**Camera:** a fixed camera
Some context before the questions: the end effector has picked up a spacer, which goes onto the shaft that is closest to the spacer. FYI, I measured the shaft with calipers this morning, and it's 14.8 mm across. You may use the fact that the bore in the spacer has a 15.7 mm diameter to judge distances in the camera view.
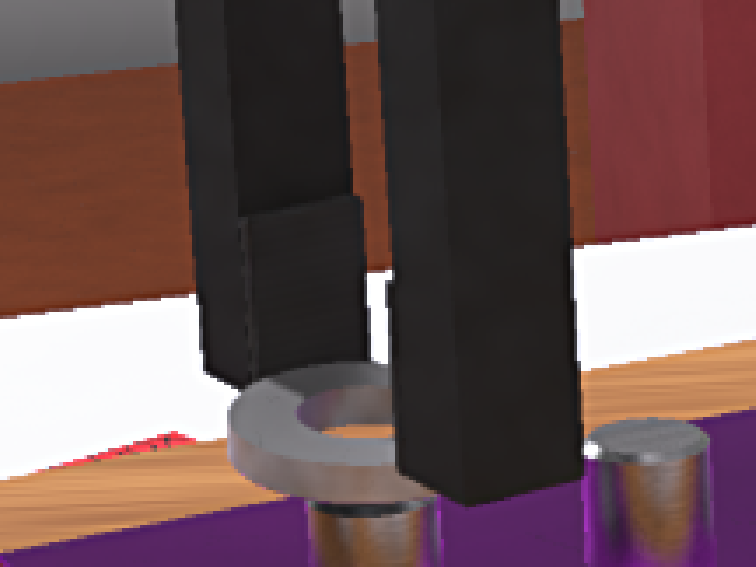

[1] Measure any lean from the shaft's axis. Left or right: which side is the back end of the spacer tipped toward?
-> Right
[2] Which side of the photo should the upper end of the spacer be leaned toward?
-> The left.
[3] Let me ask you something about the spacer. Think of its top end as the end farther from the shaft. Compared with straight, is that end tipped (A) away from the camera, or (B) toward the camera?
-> B
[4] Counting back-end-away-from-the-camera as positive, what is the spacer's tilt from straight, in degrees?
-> -3.7 degrees
